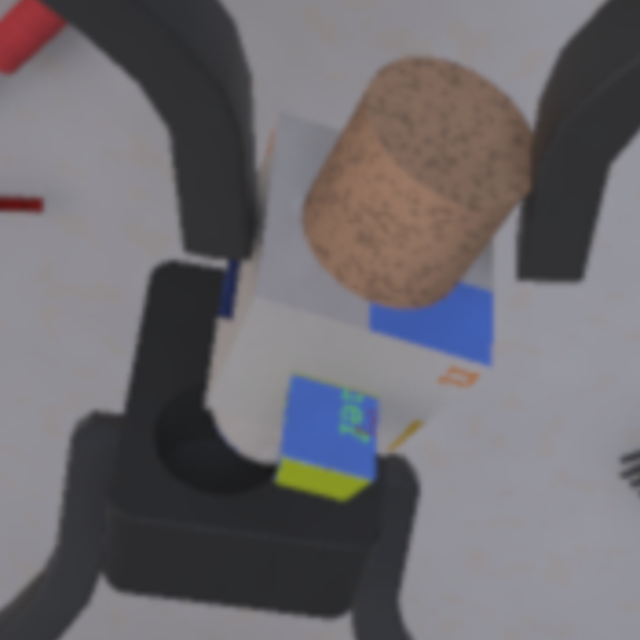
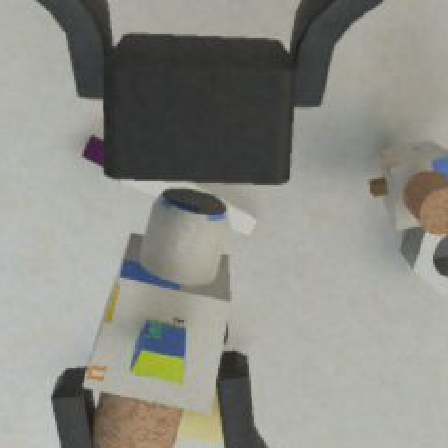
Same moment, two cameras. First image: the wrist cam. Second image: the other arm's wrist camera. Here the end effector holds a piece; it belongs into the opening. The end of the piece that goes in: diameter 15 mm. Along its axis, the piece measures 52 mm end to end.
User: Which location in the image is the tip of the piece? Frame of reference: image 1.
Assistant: (265, 416)
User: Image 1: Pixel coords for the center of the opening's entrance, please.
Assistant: (221, 437)
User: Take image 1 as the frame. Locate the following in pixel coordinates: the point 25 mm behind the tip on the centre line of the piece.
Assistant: (345, 295)
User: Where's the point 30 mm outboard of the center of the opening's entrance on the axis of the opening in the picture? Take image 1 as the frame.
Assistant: (248, 285)
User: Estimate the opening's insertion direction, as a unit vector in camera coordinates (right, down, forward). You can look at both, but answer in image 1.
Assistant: [-0.23, 0.54, 0.81]
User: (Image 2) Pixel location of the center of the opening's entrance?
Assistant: (220, 162)
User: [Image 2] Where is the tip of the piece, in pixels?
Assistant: (194, 200)
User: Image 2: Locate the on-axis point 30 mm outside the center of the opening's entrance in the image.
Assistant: (214, 311)
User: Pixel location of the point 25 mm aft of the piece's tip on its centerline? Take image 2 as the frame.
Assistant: (163, 319)
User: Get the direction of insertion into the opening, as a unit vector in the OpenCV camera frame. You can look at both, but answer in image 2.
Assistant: [0.04, -0.96, -0.27]
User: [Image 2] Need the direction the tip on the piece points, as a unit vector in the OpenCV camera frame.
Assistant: [0.25, -0.93, -0.27]
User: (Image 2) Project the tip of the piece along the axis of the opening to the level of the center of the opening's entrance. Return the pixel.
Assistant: (196, 162)
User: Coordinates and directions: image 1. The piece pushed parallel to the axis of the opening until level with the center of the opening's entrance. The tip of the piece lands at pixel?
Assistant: (257, 449)
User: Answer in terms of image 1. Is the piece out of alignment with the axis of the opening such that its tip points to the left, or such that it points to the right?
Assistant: left
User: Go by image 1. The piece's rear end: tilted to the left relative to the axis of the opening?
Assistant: no
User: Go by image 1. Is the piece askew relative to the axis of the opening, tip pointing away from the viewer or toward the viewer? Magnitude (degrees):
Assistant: 2 degrees toward
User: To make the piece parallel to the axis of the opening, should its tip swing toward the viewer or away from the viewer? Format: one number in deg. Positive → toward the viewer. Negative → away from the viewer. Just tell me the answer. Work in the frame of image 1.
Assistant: -2
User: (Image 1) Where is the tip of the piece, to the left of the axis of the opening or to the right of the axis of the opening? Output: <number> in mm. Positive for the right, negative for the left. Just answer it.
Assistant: 4.6
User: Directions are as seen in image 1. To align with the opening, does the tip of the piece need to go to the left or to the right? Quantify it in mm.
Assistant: 4.6 mm left
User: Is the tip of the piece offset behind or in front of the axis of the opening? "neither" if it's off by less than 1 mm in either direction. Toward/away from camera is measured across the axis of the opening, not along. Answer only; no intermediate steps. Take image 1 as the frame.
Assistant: neither
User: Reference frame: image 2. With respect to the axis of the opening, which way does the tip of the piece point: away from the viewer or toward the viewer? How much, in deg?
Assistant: 1 degree toward
